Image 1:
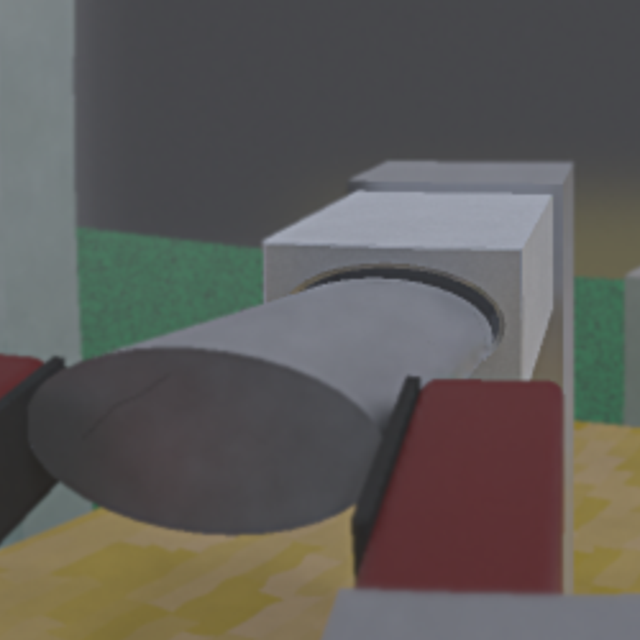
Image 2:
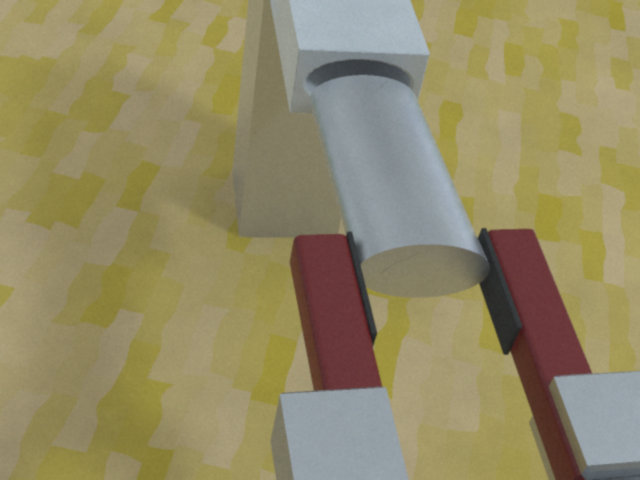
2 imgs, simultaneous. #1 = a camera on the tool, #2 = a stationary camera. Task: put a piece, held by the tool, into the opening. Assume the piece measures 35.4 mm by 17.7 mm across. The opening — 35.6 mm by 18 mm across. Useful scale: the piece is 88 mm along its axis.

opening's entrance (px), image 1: (390, 322)
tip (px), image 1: (380, 333)
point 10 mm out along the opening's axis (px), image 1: (378, 335)
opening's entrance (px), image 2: (359, 84)
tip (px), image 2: (363, 99)
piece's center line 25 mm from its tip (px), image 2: (377, 140)
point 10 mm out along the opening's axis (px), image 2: (363, 102)
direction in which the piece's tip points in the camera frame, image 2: [-0.14, -0.61, 0.78]
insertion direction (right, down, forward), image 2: [-0.13, -0.69, 0.71]
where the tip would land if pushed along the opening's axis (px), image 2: (359, 84)
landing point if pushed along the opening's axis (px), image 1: (391, 322)
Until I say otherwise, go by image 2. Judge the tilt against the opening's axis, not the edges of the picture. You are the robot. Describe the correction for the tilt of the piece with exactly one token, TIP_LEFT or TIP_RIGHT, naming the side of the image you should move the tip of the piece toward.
TIP_RIGHT
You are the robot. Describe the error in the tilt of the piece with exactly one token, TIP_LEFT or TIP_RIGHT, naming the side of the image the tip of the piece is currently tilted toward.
TIP_LEFT
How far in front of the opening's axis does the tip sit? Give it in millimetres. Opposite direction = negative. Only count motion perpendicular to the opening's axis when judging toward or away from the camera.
0
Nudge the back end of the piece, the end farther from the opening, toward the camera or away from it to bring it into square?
Away from it
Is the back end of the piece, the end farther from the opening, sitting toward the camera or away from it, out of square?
Toward the camera
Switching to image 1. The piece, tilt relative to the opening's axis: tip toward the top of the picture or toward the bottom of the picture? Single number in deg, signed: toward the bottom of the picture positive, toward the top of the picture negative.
6
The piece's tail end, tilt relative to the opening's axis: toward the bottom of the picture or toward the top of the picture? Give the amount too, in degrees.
up, 6°
